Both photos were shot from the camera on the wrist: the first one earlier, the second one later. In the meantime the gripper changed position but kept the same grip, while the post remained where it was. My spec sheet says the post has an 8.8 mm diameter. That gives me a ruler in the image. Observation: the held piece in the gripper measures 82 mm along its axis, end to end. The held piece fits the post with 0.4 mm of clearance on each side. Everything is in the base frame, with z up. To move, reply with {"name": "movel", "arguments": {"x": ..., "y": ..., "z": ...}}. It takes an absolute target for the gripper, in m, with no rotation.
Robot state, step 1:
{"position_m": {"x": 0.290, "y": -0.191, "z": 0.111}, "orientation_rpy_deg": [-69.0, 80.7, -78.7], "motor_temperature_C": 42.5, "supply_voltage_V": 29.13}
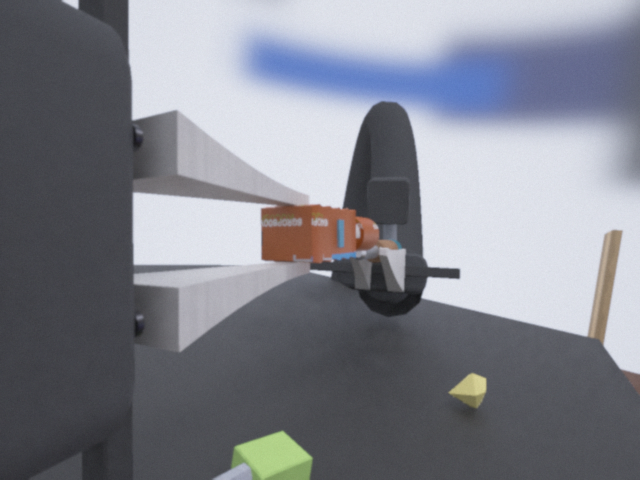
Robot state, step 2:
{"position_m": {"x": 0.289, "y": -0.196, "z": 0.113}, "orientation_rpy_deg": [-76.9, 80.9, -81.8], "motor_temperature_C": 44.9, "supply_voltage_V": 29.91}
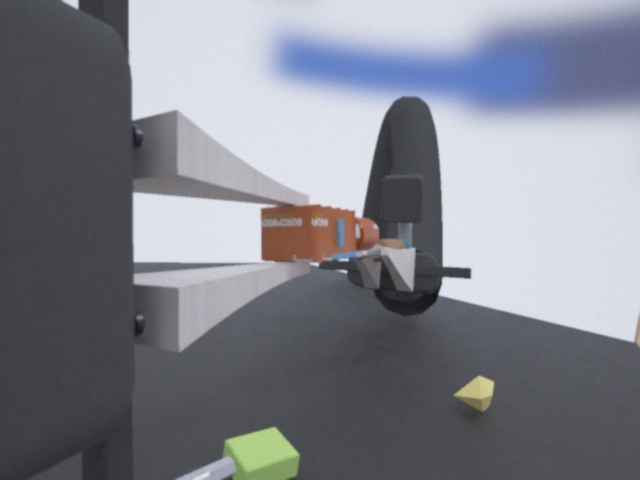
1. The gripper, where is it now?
{"x": 0.289, "y": -0.196, "z": 0.113}
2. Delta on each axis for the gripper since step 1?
{"x": -0.001, "y": -0.005, "z": 0.002}
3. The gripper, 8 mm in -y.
{"name": "movel", "arguments": {"x": 0.289, "y": -0.204, "z": 0.113}}
